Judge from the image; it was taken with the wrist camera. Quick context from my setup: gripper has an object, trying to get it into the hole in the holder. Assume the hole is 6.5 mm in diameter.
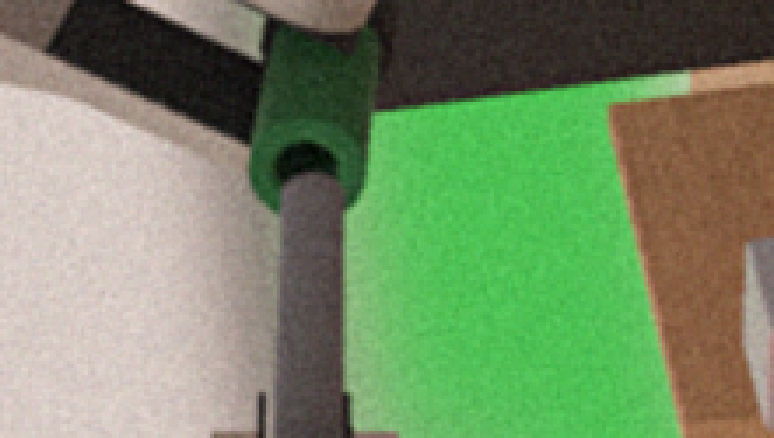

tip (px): (313, 196)
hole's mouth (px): (306, 171)
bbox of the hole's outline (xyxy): [274, 143, 339, 200]
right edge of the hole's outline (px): (339, 176)
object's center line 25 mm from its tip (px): (308, 414)
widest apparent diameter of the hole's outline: 65 px
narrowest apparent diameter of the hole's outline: 56 px
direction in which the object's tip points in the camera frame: [0.03, -0.71, 0.70]
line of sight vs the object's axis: 46 degrees
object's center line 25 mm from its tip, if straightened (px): (289, 354)
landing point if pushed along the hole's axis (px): (323, 127)
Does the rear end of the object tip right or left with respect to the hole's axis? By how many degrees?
right, 5 degrees
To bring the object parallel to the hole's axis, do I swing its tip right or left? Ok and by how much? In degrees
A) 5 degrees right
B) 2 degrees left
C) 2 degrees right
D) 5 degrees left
A
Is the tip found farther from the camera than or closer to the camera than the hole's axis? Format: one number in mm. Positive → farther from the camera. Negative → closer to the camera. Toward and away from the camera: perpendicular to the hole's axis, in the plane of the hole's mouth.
-5.3
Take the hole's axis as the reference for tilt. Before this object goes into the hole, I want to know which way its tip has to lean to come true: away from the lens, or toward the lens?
Away from the lens
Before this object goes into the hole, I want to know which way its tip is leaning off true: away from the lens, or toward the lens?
Toward the lens
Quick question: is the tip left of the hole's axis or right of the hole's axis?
right
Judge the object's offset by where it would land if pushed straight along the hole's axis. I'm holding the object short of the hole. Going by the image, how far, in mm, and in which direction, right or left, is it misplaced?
1.0 mm, right
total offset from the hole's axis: 5.4 mm
